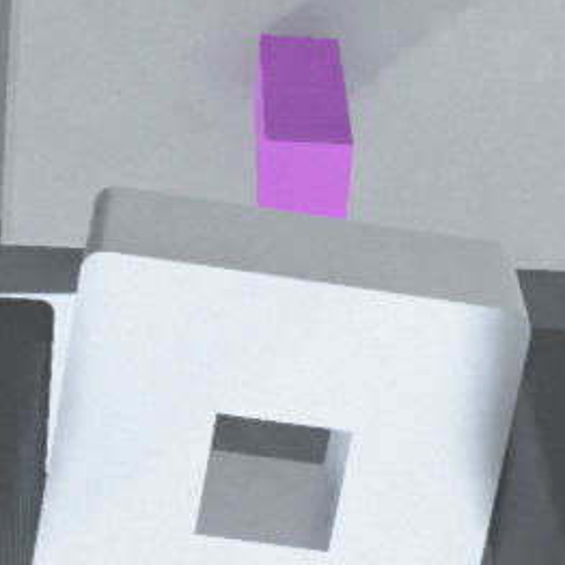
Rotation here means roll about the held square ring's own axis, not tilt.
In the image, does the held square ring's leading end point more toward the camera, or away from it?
Away
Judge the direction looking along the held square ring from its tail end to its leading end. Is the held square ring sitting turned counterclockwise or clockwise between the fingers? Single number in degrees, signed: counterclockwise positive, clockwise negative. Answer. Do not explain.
-5
